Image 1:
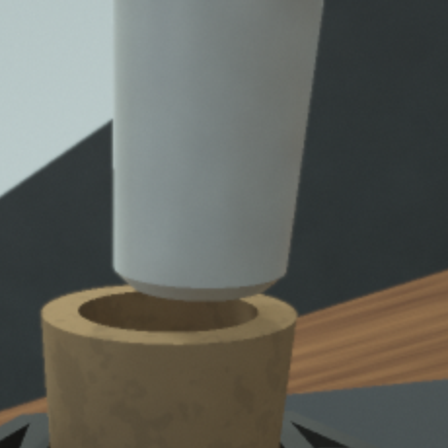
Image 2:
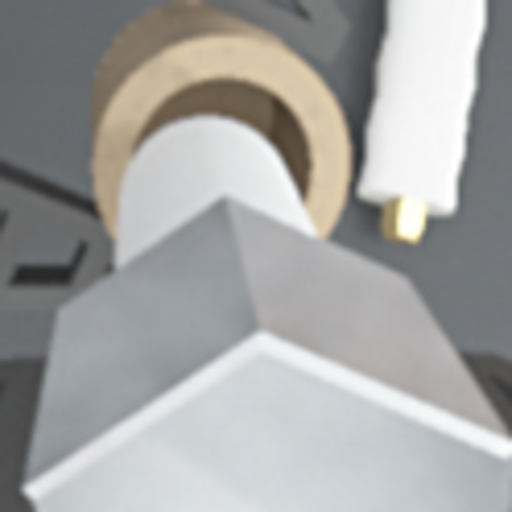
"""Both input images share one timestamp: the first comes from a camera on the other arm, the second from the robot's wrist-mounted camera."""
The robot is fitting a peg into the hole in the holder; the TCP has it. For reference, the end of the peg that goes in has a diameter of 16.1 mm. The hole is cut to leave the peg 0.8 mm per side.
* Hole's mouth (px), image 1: x=167, y=308
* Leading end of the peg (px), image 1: x=197, y=282
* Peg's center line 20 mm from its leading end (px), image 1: x=214, y=25
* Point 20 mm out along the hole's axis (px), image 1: x=175, y=68
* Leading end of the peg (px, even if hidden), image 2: x=204, y=200
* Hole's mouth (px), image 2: x=222, y=171
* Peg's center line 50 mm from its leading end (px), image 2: x=240, y=397
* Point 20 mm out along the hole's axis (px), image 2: x=247, y=227
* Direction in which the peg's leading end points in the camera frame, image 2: [-0.03, -0.43, 0.90]
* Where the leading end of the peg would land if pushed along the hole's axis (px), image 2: x=202, y=194
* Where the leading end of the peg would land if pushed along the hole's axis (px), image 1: x=196, y=310

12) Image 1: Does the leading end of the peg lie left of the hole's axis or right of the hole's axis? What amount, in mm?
Right, 3 mm

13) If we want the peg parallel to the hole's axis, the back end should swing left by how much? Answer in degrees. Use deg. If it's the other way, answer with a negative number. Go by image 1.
0

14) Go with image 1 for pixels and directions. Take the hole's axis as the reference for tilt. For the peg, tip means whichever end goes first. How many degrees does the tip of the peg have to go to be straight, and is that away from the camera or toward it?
3°, toward the camera
